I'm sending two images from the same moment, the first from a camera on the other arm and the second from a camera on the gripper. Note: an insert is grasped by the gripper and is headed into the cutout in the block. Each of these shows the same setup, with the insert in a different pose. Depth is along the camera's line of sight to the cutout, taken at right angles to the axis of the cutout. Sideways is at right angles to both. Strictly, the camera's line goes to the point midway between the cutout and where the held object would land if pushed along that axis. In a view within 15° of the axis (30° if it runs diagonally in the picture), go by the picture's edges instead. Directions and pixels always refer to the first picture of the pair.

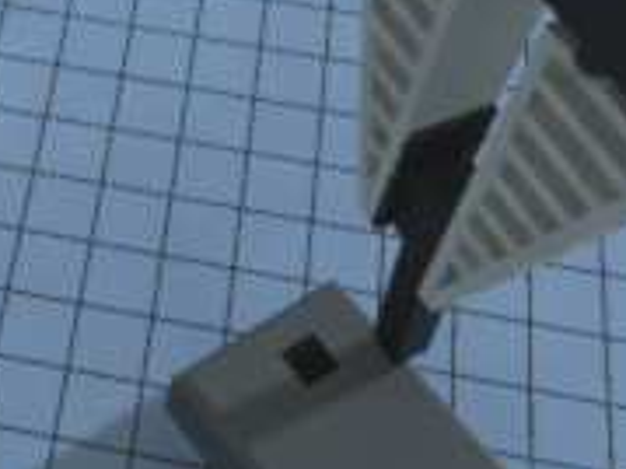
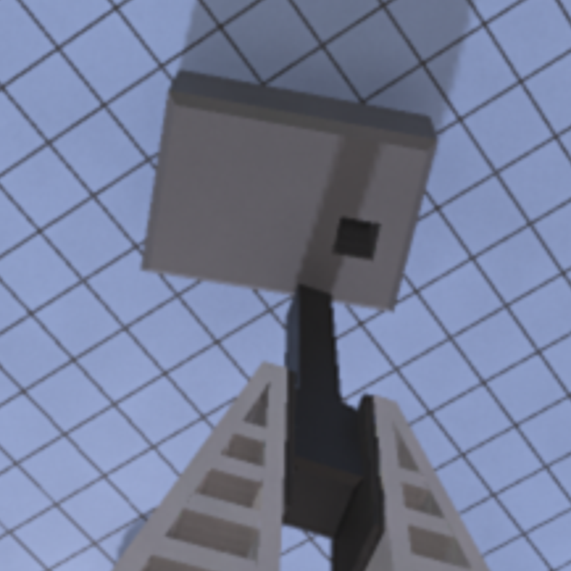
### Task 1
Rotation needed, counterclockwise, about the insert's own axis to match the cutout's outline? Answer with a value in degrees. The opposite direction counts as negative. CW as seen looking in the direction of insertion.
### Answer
9
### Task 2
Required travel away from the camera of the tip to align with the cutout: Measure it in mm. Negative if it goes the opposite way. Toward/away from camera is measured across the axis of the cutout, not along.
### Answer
-11.0
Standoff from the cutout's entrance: 0.6 mm

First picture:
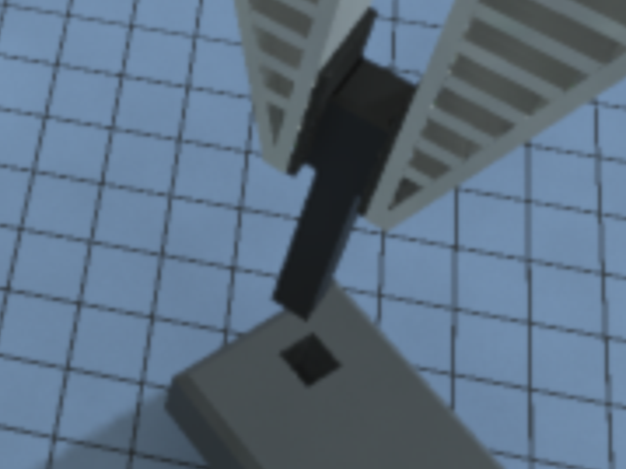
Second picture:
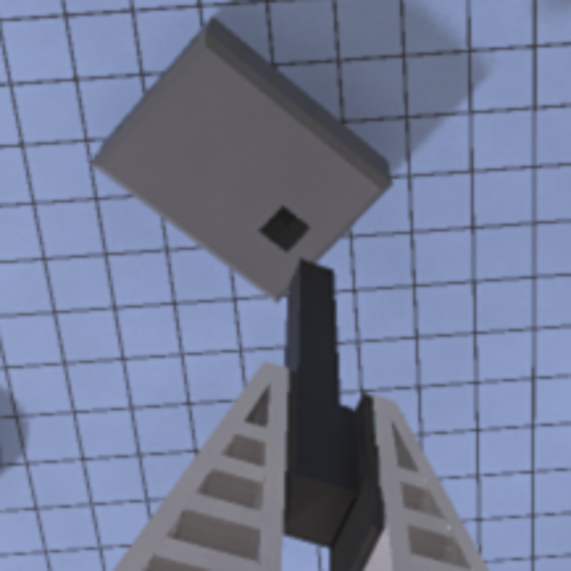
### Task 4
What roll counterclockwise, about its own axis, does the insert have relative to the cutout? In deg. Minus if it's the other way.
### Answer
20
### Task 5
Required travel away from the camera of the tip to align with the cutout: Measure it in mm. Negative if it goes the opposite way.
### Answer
-0.8
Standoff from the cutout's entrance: 17.2 mm

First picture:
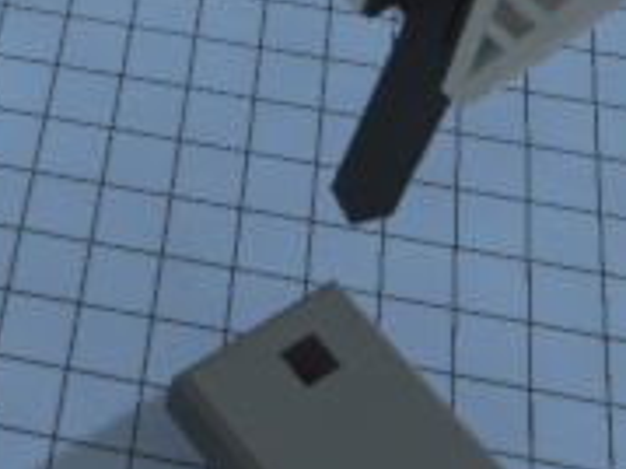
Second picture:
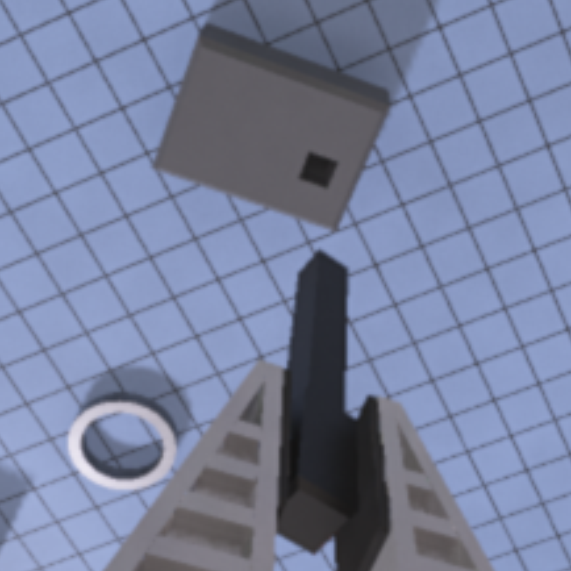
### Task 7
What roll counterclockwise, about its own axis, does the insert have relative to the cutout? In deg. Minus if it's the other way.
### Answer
-15
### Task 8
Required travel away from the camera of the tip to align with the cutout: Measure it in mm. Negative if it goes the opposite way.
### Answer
3.0
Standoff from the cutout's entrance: 55.6 mm

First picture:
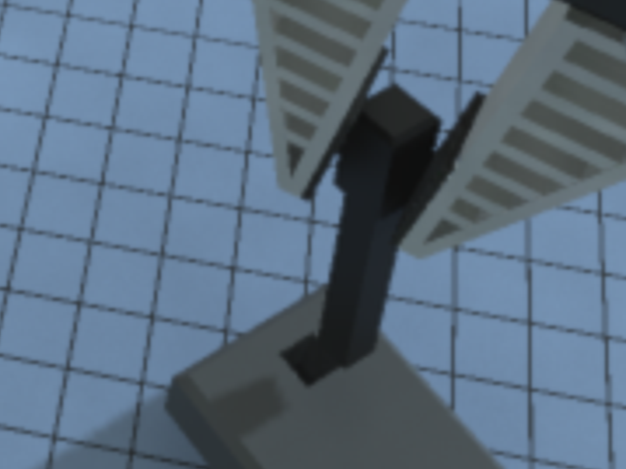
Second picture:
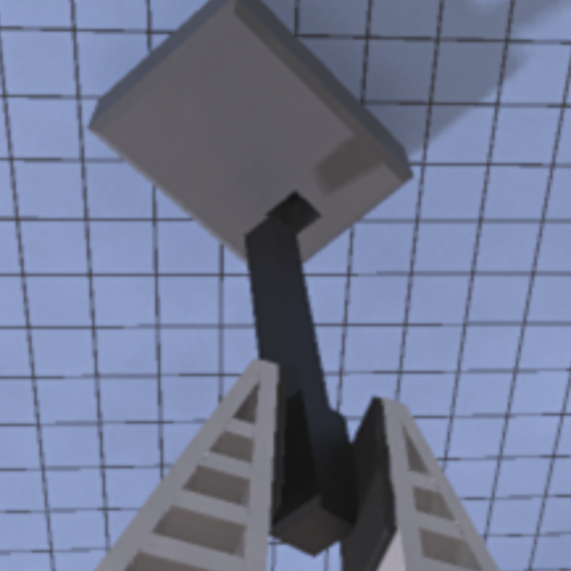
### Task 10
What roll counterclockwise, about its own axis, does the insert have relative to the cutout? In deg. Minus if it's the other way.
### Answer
0
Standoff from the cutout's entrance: 7.0 mm

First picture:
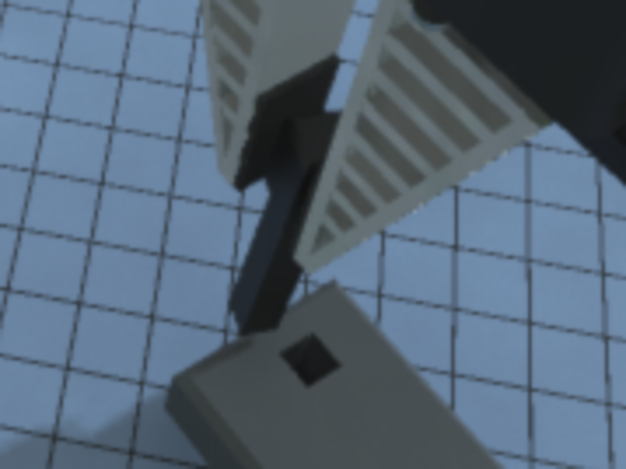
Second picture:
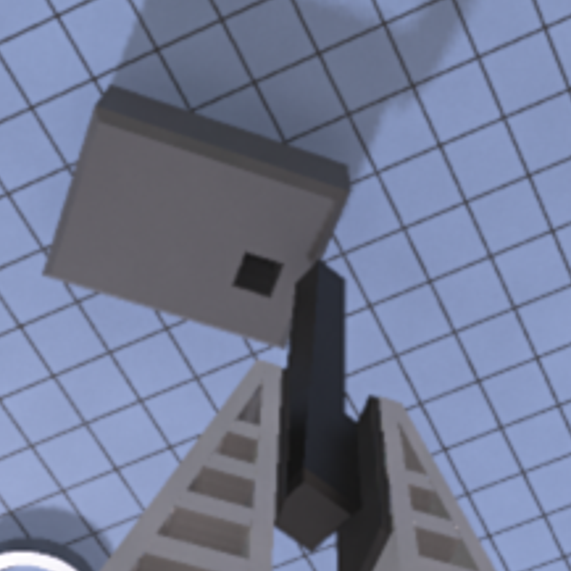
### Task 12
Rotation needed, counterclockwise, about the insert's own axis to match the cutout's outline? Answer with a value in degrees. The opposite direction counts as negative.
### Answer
21
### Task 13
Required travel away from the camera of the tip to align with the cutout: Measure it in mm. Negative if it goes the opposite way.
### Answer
-2.7
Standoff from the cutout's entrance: 2.0 mm

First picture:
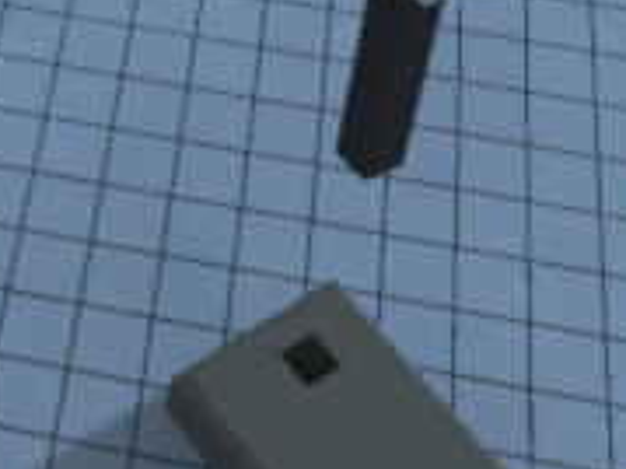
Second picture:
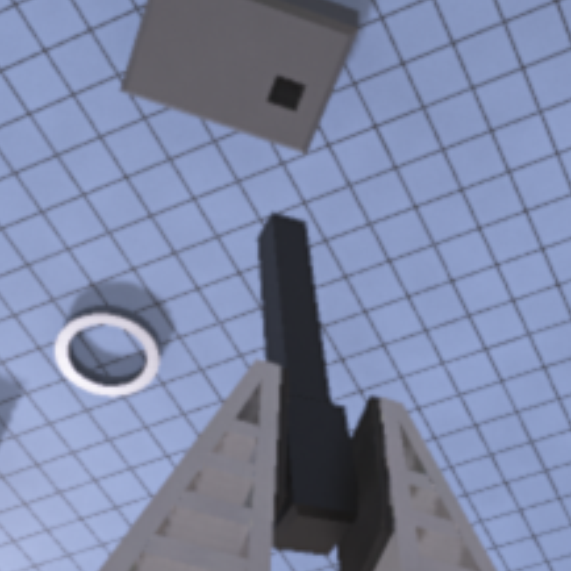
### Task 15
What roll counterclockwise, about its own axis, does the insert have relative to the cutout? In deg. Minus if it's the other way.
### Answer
-4
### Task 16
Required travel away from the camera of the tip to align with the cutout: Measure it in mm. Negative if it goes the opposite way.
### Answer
-0.3
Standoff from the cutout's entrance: 62.1 mm
